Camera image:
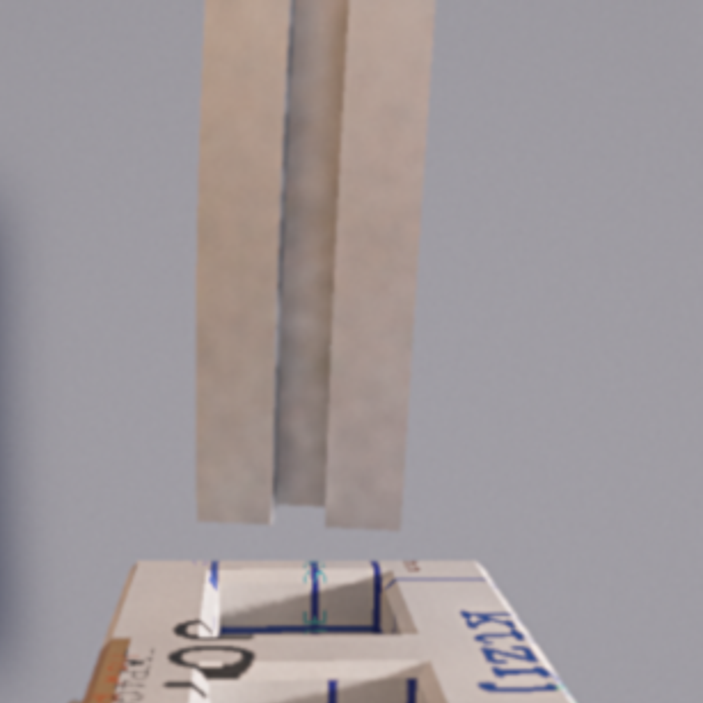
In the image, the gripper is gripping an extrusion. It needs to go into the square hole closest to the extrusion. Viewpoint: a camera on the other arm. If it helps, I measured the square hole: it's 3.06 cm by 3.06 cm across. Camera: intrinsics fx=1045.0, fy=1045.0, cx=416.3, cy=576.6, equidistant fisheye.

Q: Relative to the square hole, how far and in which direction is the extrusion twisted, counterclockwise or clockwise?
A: It's twisted 7° clockwise.
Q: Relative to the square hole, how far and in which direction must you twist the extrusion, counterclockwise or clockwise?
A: Twist it 7° counterclockwise.
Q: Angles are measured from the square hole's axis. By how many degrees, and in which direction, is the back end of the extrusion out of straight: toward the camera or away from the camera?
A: 7°, toward the camera
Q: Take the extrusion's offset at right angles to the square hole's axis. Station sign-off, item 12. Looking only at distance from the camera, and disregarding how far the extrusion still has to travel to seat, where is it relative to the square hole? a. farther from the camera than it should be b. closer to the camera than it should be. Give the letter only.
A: b
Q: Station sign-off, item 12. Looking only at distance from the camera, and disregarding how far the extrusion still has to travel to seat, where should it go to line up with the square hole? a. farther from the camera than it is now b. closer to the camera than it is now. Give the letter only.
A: a
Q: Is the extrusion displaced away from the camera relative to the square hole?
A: No
